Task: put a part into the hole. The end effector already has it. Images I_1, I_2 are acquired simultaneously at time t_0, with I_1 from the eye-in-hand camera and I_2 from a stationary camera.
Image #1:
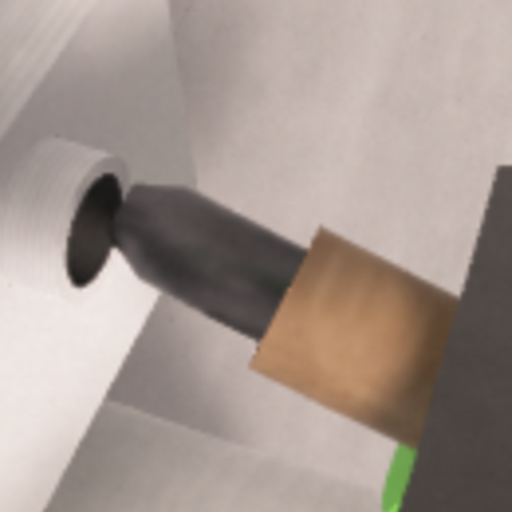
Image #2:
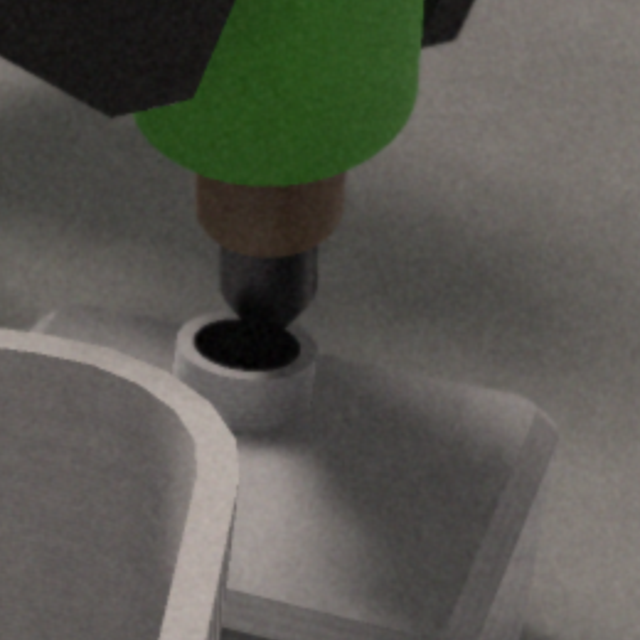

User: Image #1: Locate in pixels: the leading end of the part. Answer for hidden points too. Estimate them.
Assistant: (121, 210)
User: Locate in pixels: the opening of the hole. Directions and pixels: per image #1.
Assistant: (94, 231)
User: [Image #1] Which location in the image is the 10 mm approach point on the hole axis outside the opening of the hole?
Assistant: (226, 273)
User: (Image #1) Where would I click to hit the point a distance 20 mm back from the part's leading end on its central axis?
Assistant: (384, 347)
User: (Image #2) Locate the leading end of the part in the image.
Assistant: (268, 313)
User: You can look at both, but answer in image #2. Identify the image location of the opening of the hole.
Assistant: (246, 344)
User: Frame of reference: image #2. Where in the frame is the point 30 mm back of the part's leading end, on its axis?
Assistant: (271, 31)
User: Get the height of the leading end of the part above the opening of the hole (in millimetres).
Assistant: 2.0 mm
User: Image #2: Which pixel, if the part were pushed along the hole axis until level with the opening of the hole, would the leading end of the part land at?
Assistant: (265, 335)
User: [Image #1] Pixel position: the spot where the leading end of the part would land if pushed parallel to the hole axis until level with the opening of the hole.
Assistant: (96, 202)
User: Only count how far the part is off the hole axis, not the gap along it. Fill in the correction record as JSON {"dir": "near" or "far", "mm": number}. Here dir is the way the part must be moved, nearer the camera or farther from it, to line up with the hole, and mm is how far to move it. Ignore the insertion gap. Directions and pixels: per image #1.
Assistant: {"dir": "far", "mm": 1.2}
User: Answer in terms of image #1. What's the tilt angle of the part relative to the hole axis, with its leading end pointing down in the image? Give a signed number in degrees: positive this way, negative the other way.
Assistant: -11
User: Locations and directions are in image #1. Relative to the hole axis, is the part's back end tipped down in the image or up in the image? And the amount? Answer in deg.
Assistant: Down, 11°
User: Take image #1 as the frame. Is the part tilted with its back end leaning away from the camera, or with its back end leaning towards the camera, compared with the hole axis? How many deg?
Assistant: Away, 17°
